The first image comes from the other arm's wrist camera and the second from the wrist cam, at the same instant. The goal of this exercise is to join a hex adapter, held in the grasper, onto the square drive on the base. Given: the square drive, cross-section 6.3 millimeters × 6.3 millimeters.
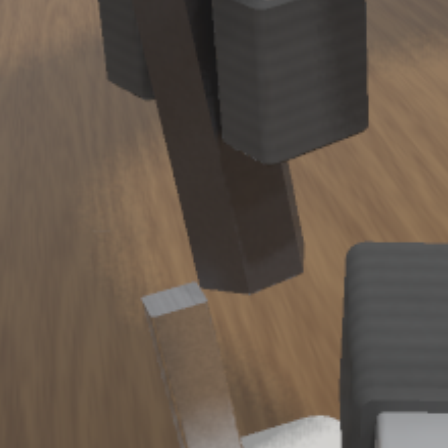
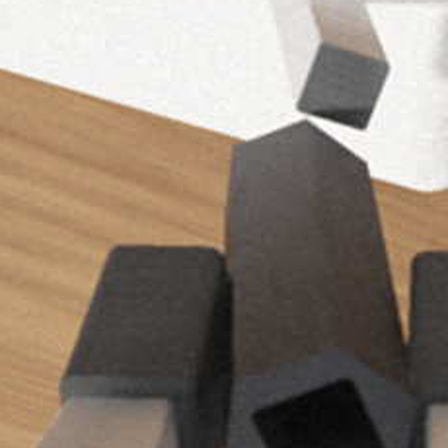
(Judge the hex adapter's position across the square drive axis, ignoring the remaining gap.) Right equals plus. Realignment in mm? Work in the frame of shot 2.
6 mm

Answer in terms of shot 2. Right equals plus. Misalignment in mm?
-6 mm

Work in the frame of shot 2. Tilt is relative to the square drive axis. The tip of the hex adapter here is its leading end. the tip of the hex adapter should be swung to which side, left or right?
left

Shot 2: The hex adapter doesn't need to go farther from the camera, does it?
No, it doesn't.

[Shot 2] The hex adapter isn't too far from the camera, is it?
Yes, it is.

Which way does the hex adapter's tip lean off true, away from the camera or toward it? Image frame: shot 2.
Away

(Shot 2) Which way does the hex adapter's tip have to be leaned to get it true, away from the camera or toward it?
Toward

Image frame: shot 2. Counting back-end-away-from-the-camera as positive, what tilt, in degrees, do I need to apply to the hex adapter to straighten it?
2 degrees
